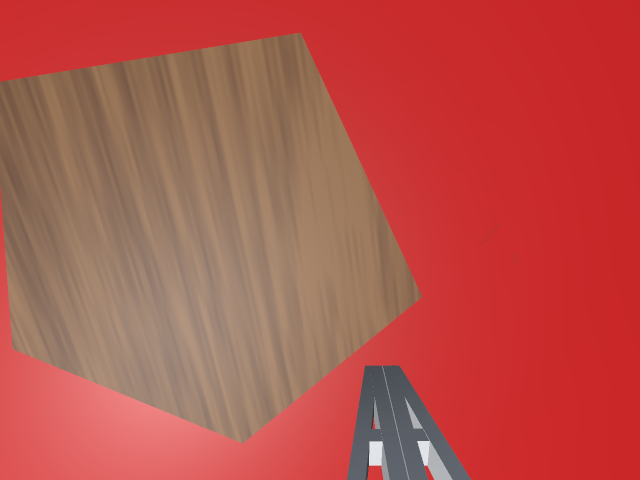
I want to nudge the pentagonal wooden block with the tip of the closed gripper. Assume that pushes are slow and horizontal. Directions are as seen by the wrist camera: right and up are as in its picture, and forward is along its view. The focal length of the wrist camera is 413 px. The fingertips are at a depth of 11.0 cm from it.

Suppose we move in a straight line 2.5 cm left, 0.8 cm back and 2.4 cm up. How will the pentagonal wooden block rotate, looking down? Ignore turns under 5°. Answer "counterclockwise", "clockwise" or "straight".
straight
